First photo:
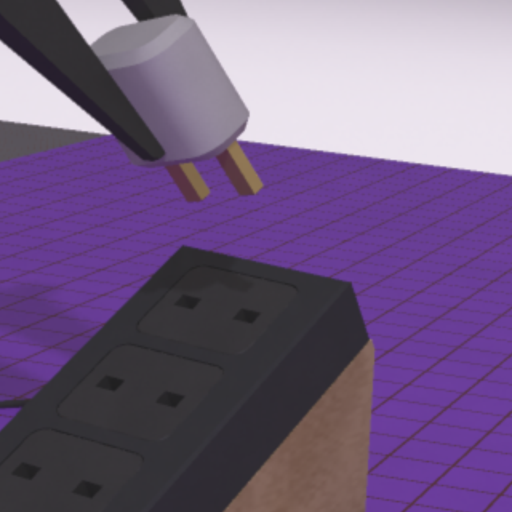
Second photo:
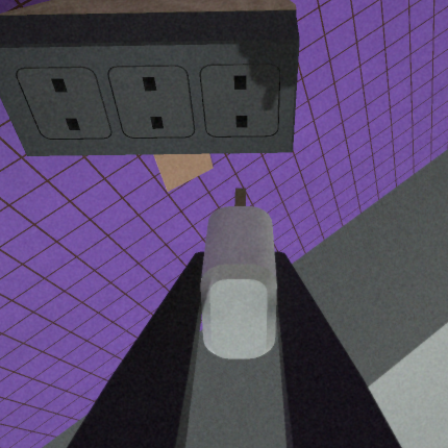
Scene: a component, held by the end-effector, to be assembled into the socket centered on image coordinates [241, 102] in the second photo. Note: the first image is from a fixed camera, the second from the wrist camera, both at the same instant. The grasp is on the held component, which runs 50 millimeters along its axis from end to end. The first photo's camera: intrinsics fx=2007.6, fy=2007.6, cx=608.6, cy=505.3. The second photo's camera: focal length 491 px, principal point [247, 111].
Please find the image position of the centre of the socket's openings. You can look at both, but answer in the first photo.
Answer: [217, 308]

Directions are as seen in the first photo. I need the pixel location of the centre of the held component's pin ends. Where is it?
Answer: [225, 195]

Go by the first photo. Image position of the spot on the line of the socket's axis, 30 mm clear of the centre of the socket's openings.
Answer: [185, 226]

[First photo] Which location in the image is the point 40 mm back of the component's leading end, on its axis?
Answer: [147, 69]

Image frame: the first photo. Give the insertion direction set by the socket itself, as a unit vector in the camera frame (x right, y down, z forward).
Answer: [0.16, 0.70, 0.69]

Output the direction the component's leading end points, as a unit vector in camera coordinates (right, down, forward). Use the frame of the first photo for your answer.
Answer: [0.41, 0.74, 0.53]

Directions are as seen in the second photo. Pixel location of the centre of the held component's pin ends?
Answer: [240, 218]

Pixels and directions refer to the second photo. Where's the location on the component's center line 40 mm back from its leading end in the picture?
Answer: [239, 296]

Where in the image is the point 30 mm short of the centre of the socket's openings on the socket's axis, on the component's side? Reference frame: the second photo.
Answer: [240, 153]

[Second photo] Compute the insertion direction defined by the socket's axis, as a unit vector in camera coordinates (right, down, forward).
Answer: [0.00, -0.66, 0.75]

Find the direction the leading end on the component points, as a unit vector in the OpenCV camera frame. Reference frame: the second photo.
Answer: [0.00, -0.41, 0.91]

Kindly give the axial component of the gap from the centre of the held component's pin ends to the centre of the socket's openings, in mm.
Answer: 45 mm

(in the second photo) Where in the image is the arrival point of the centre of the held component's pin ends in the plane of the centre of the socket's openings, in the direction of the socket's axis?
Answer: [241, 136]

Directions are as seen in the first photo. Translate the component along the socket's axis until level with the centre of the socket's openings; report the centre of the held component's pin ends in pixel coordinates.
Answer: [271, 322]

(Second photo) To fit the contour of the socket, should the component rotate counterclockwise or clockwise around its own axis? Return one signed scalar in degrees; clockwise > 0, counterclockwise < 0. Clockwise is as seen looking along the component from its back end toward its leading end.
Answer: -1.1

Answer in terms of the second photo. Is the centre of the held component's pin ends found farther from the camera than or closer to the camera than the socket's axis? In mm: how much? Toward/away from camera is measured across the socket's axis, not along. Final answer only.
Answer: farther, 20 mm

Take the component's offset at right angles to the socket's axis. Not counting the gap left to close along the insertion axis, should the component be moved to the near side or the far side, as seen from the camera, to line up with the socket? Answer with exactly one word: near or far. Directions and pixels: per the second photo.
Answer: near

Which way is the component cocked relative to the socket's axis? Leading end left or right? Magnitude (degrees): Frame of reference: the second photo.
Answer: right, 0.3°

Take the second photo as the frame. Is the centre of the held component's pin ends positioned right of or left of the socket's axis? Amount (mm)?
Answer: right, 1 mm

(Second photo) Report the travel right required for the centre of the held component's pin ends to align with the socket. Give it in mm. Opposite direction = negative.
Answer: -1

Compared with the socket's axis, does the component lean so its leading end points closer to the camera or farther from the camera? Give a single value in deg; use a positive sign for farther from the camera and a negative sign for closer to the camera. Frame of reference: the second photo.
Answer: 17.5

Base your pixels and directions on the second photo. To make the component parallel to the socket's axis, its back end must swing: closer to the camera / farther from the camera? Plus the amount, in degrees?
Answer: farther, 17.5°

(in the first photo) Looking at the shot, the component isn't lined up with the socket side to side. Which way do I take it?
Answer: Left

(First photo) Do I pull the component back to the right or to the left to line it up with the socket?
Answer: left
